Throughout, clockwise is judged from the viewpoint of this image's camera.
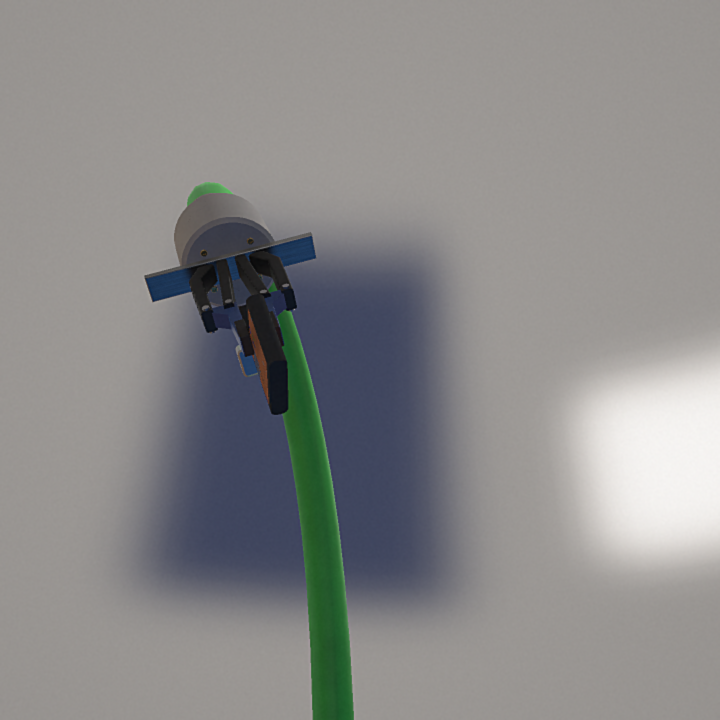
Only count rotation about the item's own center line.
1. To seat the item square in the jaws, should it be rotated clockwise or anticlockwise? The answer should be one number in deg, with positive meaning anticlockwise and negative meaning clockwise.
6

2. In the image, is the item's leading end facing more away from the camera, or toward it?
Toward
